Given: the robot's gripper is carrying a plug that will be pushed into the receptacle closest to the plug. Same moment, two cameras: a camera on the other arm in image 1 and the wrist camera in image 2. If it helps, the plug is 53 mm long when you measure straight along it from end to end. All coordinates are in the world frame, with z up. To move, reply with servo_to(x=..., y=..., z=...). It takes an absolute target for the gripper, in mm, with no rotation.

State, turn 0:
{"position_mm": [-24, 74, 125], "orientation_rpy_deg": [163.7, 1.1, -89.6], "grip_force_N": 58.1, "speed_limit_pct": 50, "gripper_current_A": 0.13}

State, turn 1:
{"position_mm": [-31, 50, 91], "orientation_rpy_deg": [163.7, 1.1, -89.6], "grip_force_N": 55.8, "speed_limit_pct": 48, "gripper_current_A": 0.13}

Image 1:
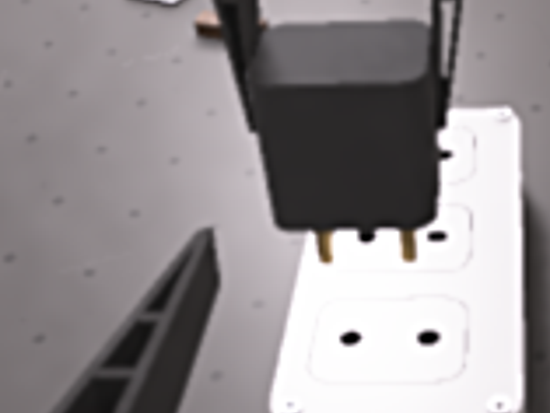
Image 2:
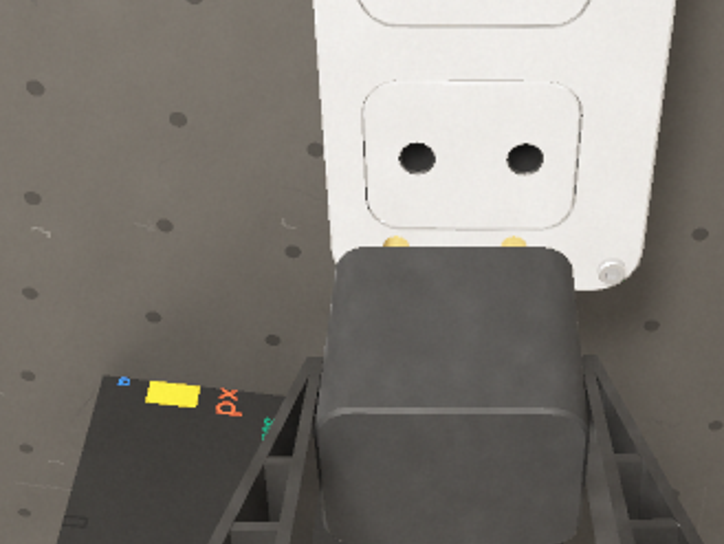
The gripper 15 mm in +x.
servo_to(x=-16, y=50, z=91)
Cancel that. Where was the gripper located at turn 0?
[-24, 74, 125]
